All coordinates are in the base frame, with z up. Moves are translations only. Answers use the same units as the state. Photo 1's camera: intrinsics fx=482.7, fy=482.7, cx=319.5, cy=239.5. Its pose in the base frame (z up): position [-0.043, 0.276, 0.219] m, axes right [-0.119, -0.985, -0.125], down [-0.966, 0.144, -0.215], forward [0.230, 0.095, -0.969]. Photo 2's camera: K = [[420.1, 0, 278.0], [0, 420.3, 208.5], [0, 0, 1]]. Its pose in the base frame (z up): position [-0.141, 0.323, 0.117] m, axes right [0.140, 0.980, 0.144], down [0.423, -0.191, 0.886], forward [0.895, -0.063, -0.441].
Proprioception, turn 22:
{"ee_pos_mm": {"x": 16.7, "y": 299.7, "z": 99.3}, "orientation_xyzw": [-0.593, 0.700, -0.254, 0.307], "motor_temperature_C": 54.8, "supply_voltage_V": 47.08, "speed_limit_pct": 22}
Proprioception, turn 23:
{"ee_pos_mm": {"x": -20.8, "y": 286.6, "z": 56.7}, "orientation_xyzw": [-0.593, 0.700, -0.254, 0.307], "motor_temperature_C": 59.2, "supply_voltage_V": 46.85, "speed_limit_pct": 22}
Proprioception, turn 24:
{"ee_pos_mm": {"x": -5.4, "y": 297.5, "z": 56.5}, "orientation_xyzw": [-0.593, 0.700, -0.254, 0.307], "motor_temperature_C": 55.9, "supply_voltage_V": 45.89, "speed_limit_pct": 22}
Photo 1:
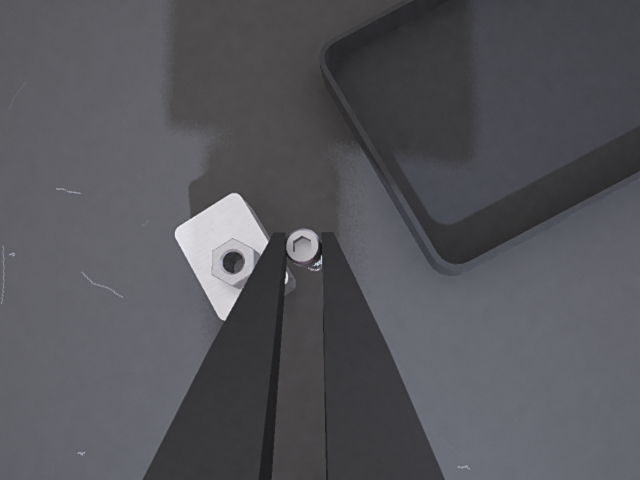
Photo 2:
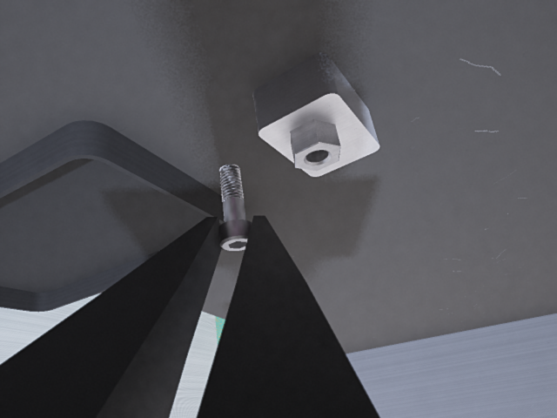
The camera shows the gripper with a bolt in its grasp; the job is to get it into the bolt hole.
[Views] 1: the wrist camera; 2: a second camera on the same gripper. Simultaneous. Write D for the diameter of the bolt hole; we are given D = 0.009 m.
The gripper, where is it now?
{"x": -5.4, "y": 297.5, "z": 56.5}
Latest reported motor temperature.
55.9 C
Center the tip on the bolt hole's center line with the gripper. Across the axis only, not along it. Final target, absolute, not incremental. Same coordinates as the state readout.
{"x": -0.5, "y": 331.2, "z": 56.5}
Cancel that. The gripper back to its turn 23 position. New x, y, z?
{"x": -20.8, "y": 286.6, "z": 56.7}
